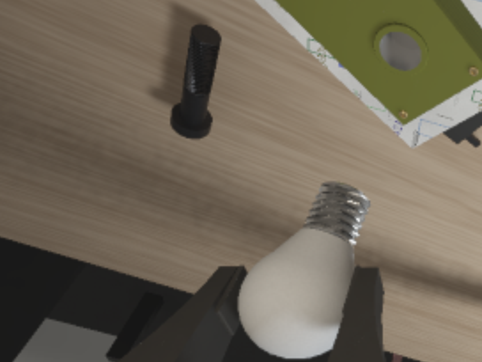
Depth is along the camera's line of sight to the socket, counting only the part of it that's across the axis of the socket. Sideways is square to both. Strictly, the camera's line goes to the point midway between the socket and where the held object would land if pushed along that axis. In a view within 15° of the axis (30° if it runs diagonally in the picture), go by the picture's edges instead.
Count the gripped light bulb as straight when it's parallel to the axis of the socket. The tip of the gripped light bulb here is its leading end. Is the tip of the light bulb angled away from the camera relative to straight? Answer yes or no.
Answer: no

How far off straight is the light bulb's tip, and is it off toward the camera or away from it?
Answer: 16°, toward the camera

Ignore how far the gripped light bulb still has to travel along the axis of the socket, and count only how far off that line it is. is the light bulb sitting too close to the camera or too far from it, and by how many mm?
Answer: too close to the camera, 1.9 mm

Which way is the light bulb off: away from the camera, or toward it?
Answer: toward

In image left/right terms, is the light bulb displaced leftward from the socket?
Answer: No

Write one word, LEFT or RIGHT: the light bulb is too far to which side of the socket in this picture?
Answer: RIGHT

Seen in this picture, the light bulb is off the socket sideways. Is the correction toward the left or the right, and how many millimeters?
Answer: Toward the left, 1.3 mm
